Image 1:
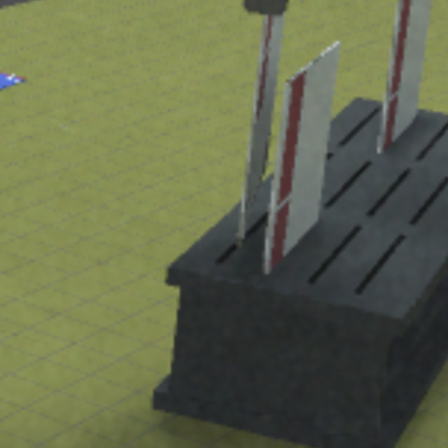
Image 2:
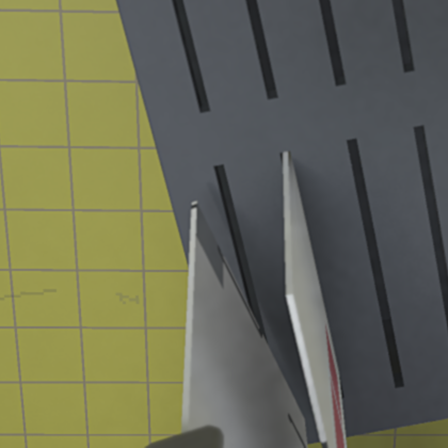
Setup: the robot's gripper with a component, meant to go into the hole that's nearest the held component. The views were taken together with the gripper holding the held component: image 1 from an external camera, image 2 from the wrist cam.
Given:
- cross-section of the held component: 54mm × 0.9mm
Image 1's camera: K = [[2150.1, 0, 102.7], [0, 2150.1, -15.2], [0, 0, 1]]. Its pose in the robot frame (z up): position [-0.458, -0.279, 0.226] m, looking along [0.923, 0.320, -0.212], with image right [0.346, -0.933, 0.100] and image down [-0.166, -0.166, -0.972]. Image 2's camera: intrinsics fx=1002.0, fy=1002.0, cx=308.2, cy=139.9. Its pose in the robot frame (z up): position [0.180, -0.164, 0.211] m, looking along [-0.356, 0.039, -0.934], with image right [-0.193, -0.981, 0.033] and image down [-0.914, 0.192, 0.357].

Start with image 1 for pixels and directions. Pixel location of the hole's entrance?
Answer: (247, 234)

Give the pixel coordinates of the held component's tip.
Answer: (252, 205)

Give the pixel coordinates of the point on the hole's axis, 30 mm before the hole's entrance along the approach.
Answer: (260, 129)

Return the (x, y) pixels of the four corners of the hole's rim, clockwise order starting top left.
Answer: (214, 262), (271, 208), (277, 209), (221, 263)

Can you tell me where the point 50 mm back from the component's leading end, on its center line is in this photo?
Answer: (272, 32)

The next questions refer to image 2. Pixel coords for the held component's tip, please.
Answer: (251, 317)

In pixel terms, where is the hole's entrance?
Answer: (250, 293)

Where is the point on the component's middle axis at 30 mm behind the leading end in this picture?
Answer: (257, 431)

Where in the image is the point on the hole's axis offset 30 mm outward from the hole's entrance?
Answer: (246, 383)

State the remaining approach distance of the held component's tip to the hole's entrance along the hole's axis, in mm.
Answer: 8.7 mm

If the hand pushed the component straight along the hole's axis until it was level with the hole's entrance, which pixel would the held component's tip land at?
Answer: (252, 294)

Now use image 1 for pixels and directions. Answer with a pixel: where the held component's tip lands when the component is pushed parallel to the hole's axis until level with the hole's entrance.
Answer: (248, 235)

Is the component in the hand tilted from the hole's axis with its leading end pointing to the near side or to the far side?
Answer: Far side

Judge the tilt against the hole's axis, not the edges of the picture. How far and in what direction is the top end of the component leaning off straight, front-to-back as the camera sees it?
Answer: 7° toward the camera

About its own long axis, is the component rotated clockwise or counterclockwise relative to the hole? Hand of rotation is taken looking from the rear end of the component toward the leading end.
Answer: Counterclockwise

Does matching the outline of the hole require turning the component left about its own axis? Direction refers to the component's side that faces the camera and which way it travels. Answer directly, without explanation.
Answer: Yes

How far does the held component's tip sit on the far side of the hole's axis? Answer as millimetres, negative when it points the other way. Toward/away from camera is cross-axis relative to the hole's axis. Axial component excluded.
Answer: -0.3

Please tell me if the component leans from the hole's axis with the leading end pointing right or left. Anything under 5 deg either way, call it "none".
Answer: none

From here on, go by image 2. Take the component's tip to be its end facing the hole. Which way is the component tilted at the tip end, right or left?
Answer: Left
